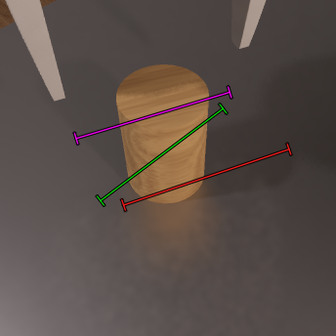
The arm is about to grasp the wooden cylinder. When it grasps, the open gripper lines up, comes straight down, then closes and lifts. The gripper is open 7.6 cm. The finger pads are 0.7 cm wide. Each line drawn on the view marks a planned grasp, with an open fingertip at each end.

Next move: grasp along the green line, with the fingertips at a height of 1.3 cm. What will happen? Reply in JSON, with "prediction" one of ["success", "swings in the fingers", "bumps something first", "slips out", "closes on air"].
{"prediction": "success"}
